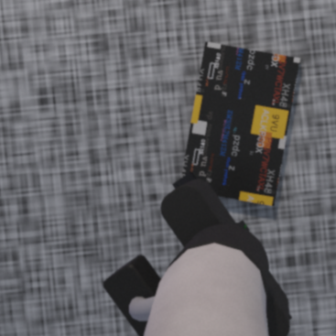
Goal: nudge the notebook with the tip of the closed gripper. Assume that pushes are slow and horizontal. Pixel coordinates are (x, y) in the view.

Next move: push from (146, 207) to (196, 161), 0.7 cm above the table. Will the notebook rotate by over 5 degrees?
Yes
